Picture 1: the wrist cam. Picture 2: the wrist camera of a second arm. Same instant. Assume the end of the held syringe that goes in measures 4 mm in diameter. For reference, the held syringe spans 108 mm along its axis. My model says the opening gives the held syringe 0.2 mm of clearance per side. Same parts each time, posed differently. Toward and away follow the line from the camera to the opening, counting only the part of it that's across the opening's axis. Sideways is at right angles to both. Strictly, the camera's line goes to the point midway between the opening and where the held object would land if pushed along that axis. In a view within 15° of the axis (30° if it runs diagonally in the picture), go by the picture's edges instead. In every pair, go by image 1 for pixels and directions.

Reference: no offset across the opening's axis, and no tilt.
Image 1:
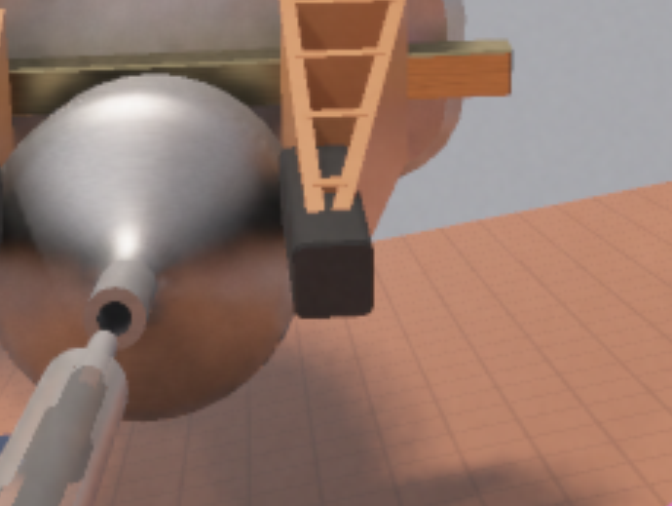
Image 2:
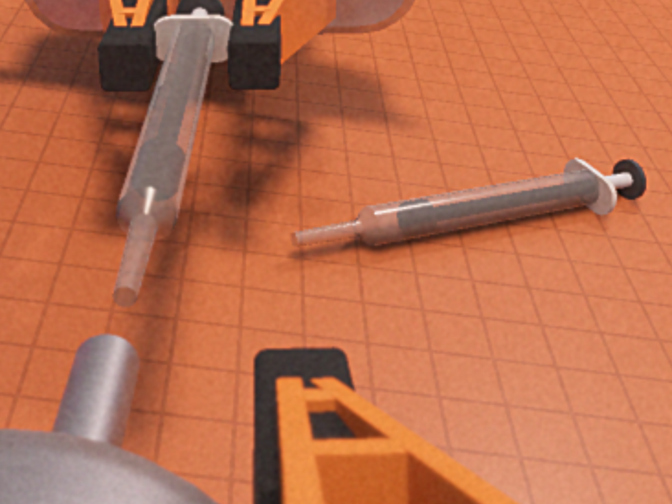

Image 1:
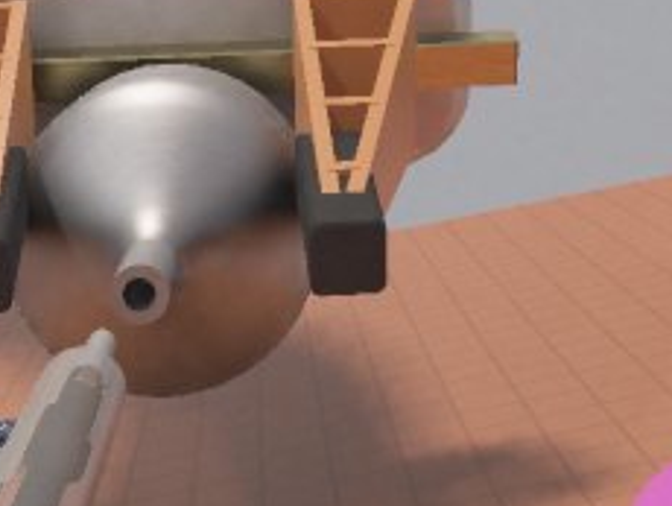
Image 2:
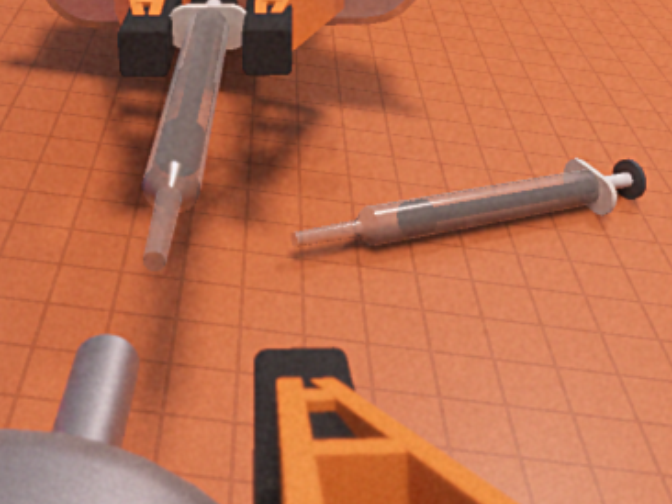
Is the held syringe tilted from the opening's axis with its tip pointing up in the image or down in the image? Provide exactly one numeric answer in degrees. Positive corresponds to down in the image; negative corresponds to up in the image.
-0.1

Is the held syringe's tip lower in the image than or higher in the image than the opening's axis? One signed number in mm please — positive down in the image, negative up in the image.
1

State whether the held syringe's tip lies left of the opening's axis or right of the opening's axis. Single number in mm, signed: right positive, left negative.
-3

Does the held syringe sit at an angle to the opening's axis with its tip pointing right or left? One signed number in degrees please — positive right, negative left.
-0.1
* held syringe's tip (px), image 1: [102, 343]
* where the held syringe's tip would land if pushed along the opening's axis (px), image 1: [119, 301]
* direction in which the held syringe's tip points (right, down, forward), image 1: [-0.03, 0.02, 1.00]

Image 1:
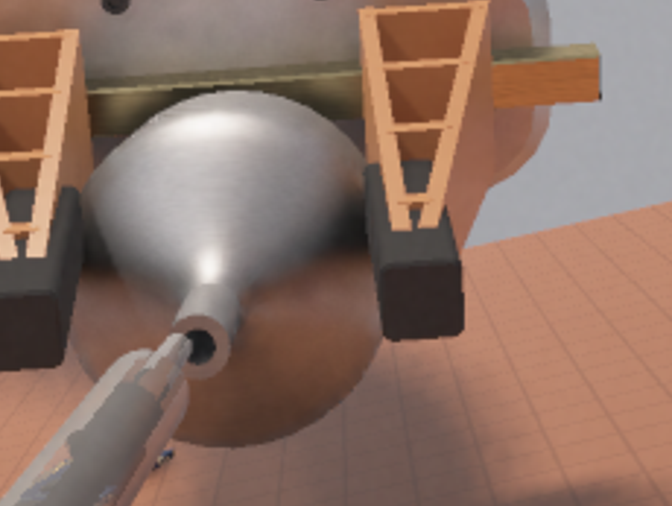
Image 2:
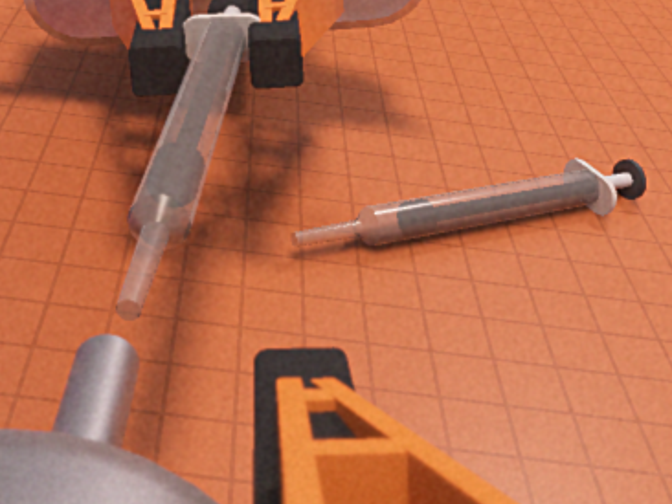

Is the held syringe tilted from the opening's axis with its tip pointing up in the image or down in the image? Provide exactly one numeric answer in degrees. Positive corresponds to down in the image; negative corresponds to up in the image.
0.1

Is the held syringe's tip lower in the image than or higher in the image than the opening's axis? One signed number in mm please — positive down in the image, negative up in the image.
-2

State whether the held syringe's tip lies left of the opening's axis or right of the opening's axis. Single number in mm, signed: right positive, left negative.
-2

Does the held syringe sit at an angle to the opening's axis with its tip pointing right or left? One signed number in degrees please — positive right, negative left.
3.5
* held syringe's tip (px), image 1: [178, 346]
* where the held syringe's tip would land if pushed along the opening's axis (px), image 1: [184, 331]
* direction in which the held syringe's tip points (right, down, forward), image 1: [0.08, 0.03, 1.00]

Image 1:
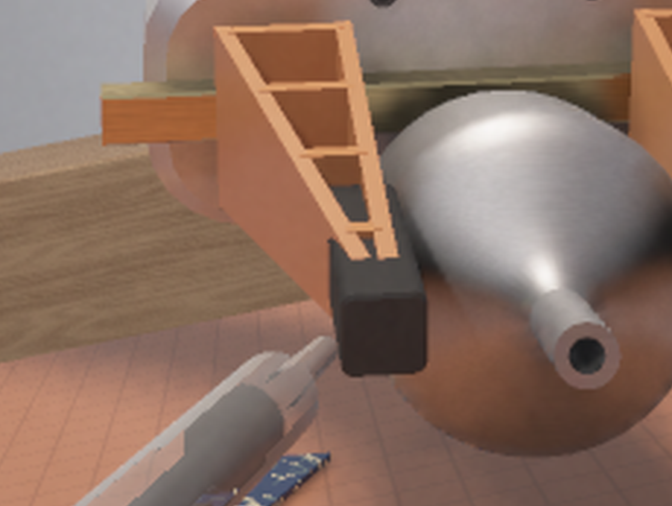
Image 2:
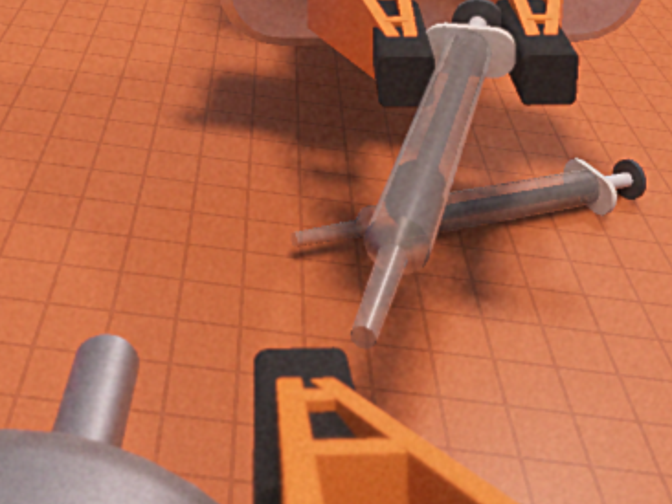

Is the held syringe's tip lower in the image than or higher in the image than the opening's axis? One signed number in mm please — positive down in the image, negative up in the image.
-1

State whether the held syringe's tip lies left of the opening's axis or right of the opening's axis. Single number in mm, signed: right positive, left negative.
-31

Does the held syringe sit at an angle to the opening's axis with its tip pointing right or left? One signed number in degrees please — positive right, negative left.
16.1
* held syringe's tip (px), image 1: [325, 349]
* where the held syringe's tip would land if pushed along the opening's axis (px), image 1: [324, 345]
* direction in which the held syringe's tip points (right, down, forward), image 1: [0.25, 0.03, 0.97]

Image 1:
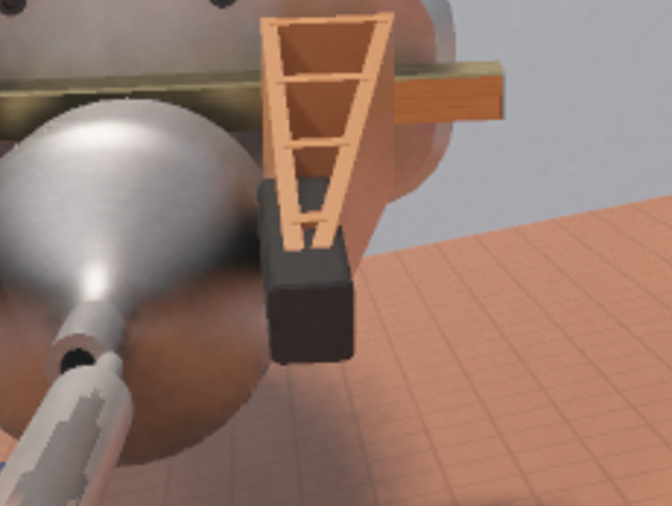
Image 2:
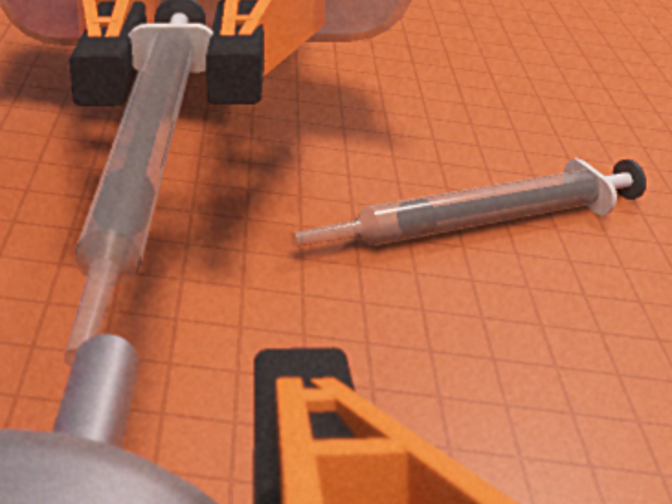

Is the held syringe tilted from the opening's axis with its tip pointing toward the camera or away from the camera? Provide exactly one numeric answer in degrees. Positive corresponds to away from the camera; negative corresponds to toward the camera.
1.5

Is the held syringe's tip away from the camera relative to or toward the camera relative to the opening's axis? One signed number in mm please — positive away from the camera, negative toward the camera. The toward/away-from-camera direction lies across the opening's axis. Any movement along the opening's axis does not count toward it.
-2

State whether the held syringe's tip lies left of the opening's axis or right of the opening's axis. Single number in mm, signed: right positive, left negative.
3

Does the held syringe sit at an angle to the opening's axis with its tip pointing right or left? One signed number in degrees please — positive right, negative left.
1.1
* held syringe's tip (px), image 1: [109, 366]
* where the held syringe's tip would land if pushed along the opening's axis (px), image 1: [109, 365]
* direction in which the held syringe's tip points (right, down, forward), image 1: [-0.02, 0.06, 1.00]
